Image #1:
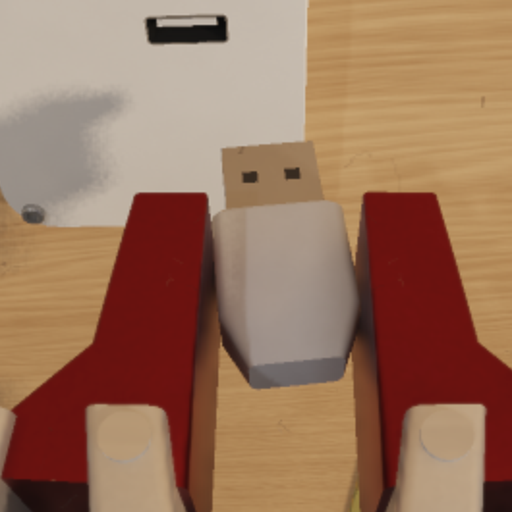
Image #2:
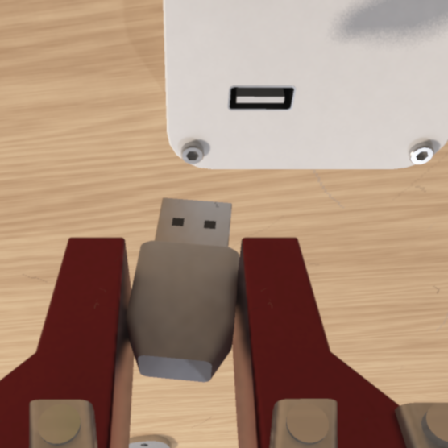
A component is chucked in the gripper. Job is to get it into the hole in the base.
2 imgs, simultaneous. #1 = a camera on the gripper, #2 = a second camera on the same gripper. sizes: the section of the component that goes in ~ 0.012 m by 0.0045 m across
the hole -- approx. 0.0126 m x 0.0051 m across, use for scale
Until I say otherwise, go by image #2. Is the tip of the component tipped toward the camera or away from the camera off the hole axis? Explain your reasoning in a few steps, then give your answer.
Tip at (197, 208)
30 mm back along its center line: (176, 356)
If it were straight, that would be at (200, 359)
The difference has a component of 4.0 px toward the camera
At about 3.53 px/mm, that's 4.0 / 3.53 = 1.1 mm
Its rear end leans asin(1.1 / 30) = 2° that way, so its tip points away from the camera
Answer: Away

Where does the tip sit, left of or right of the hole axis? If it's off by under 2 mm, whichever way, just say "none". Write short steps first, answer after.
Tip at (197, 208), hole at (261, 98)
Gap along the axis ≈ 29.7 mm
Pushed straight in, it lands at (194, 102)
Its miss has a component of 66.5 px left
Scale that way ≈ 4.97 px/mm
Offset = 66.5 / 4.97 = 13.4 mm
Answer: Left

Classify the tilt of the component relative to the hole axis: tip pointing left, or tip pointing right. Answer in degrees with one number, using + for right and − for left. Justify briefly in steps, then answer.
Tip at (197, 208)
30 mm back along its center line: (176, 356)
If it were straight, that would be at (200, 359)
The difference has a component of 22.5 px left
At about 6.93 px/mm, that's 22.5 / 6.93 = 3.2 mm
Its rear end leans asin(3.2 / 30) = 6° that way, so its tip points right
Answer: +6
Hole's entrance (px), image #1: (186, 29)
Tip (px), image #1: (267, 154)
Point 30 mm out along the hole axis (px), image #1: (166, 163)
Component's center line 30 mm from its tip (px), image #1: (294, 356)
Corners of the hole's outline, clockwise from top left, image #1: (145, 18), (225, 15), (226, 41), (149, 43)
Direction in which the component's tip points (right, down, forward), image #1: [-0.12, -0.83, 0.54]
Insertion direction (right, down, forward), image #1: [-0.01, -0.82, 0.57]
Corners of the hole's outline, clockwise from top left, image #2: (230, 87), (294, 87), (290, 109), (229, 109)
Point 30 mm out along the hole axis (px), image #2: (274, 205)
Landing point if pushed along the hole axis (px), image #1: (270, 22)
